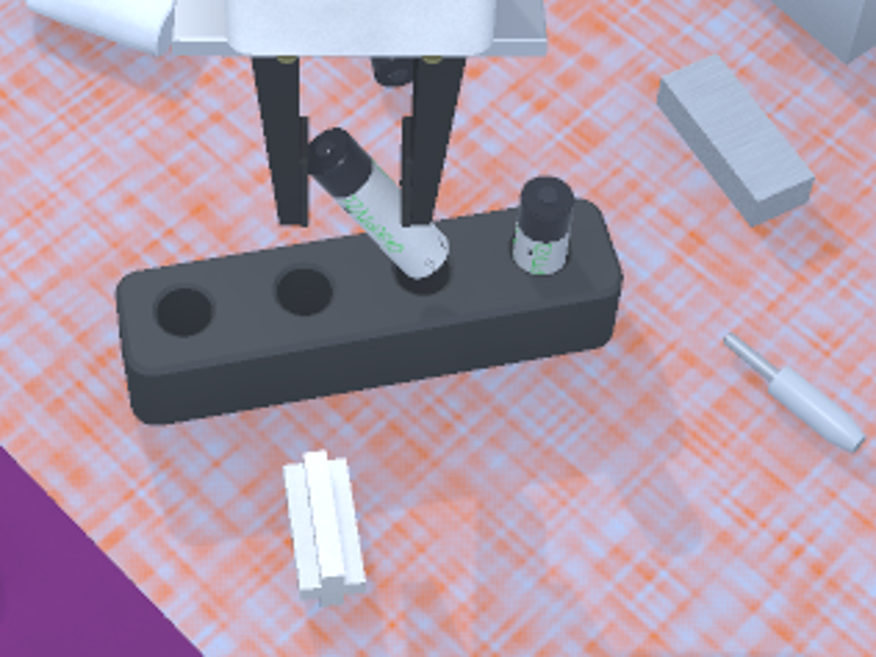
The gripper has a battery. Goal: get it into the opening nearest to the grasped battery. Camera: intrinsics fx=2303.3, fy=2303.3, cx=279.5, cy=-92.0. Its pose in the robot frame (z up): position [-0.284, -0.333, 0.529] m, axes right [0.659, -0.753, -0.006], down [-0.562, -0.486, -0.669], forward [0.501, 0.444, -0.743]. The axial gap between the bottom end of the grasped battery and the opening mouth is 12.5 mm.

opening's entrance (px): [423, 269]
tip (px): [425, 255]
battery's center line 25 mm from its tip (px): [377, 204]
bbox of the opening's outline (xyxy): [395, 246, 450, 292]
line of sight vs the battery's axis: 46°
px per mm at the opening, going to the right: 3.7
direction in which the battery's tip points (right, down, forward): [0.54, 0.62, 0.57]
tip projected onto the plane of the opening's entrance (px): [424, 281]
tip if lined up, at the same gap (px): [425, 243]
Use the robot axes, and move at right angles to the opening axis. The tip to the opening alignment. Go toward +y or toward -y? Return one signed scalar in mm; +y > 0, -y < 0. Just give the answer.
3
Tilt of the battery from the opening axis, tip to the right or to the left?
right
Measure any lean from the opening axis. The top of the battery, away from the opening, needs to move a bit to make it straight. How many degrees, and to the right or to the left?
33° to the right
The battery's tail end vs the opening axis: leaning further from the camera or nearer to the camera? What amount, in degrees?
further, 1°
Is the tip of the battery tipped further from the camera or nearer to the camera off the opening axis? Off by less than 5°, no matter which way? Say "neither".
neither
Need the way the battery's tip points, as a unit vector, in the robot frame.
[0.30, -0.45, -0.84]
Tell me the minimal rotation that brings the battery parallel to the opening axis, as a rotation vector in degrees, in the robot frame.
[27, 18, 0]
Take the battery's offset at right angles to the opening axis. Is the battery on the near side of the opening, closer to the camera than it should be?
Yes
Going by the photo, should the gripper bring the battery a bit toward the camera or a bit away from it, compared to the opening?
A bit away from the camera, 4 mm.
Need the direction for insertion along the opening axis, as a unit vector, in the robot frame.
[0.00, 0.00, -1.00]
